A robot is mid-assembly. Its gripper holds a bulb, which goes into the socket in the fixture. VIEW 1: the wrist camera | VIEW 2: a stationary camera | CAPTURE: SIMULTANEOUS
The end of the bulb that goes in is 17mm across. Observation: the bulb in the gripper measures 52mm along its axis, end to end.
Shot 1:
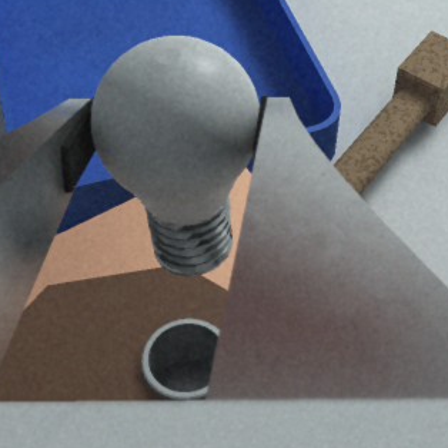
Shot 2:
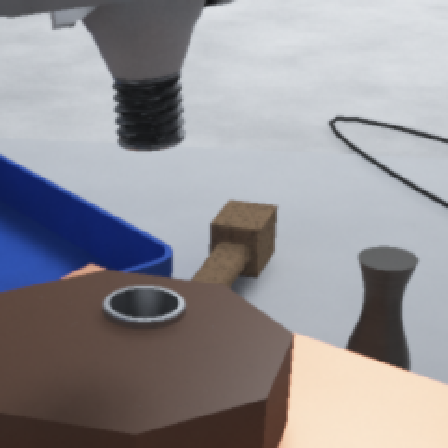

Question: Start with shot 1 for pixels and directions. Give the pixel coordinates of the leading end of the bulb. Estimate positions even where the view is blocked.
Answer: (193, 245)
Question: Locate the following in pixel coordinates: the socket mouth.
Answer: (187, 356)
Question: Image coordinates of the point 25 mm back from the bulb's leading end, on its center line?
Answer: (182, 162)
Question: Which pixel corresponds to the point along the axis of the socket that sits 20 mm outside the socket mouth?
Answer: (185, 309)
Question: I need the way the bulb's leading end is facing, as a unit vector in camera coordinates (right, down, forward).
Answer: [0.00, 0.75, 0.66]
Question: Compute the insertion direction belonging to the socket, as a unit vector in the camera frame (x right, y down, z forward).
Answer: [-0.07, 0.72, 0.69]
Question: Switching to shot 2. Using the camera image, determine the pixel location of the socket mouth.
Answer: (144, 302)
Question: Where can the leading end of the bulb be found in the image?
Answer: (151, 141)
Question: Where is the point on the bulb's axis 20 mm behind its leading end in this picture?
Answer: (145, 56)
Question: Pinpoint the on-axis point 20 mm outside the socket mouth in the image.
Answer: (144, 229)
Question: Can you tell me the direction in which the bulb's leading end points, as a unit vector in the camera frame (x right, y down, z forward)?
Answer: [0.09, 0.86, 0.51]
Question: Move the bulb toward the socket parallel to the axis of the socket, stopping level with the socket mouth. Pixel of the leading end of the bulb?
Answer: (150, 300)
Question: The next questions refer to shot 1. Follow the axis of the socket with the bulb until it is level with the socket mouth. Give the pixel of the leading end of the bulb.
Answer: (195, 353)
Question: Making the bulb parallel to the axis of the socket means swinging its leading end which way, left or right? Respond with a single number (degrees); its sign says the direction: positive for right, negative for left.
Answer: -4.0
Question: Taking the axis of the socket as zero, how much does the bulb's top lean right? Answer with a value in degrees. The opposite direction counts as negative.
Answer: -4.0
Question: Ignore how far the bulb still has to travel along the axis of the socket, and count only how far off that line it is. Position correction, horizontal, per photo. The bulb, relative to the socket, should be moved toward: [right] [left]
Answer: Left
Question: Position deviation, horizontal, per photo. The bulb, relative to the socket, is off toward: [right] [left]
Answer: Right
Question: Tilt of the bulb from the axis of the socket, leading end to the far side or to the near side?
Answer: Near side
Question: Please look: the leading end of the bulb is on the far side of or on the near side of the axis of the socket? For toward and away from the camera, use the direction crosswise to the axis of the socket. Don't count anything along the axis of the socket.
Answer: Far side
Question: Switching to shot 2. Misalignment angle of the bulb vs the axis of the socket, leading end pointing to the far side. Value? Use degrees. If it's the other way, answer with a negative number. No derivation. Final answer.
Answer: -1.0
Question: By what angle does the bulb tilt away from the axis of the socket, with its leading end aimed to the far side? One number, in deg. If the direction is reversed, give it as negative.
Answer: -1.0
